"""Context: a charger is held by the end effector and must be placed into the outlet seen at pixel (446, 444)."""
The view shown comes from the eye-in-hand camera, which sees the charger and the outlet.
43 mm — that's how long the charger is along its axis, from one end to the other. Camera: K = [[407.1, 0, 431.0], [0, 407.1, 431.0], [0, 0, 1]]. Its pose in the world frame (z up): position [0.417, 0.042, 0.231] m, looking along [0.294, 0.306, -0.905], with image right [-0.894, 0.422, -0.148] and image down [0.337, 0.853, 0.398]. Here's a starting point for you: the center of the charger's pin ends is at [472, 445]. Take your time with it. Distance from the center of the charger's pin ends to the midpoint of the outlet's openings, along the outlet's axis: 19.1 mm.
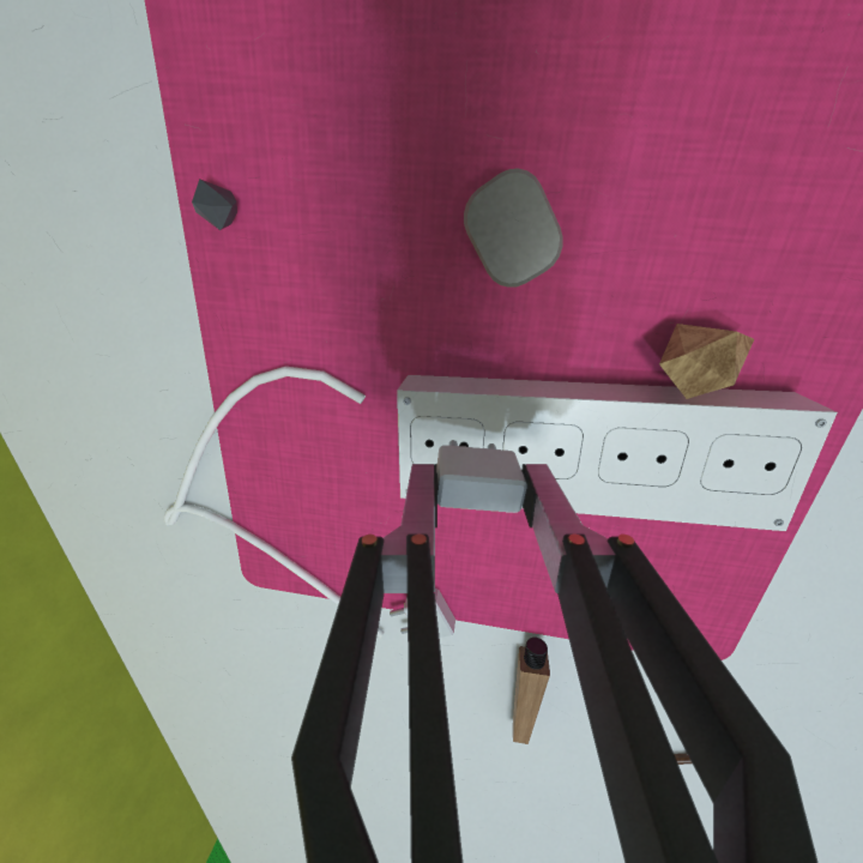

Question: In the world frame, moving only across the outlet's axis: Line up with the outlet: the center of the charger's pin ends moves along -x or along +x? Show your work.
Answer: Move right ≈ -13.1 mm, along [-0.83, 0.56, 0.00]
Move farther from the camera ≈ 12.1 mm, along [0.56, 0.83, 0.00]
x: -13.1 × -0.83 + 12.1 × 0.56 = 17.6 mm
So: +x

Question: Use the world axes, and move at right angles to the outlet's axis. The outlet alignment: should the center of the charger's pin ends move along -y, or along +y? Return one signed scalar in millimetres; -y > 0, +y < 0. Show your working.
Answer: Move right ≈ -13.1 mm, along [-0.83, 0.56, 0.00]
Move farther from the camera ≈ 12.1 mm, along [0.56, 0.83, 0.00]
y: -13.1 × 0.56 + 12.1 × 0.83 = 2.7 mm
So: -2.7

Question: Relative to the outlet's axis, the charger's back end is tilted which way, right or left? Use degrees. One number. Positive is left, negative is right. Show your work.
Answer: Leading end at [472, 445]
30 mm back along its center line: [478, 478]
If it were straight, that would be at [468, 475]
The difference has a component of 10.8 px right
At about 2.36 px/mm, that's 10.8 / 2.36 = 4.6 mm
Its back end leans asin(4.6 / 30) = 9° that way, so its leading end points left
So: -9

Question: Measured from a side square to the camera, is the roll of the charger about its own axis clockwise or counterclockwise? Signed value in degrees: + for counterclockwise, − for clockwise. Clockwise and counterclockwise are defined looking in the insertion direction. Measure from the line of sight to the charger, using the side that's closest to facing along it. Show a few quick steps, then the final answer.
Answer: Across its leading end, its midline runs from [448, 443] to [495, 447]
Square to the camera, that would run from [449, 449] to [495, 440]
So it's rolled about 18° clockwise
So: -18

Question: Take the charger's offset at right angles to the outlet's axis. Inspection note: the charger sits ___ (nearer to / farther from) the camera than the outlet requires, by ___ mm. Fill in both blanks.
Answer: Nearer to, 12.1 mm

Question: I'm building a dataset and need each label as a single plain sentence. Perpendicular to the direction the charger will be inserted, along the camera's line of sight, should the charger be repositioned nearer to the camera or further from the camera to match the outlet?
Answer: It should be repositioned further from the camera.

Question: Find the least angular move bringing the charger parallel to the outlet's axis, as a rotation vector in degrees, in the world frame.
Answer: [6, 7, 0]

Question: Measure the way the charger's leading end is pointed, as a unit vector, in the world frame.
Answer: [0.11, -0.10, -0.99]

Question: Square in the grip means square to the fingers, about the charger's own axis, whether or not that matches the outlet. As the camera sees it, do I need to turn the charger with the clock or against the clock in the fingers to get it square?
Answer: against

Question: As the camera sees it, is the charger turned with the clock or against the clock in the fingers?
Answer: with

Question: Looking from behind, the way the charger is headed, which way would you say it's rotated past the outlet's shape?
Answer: Clockwise.

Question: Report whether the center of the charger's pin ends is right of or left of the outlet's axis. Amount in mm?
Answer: 13.1 mm right
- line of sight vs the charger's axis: 29°
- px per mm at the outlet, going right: 1.8
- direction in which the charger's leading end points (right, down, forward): [0.00, -0.44, 0.90]
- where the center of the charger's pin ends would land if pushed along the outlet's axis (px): [474, 429]
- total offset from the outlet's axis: 17.8 mm
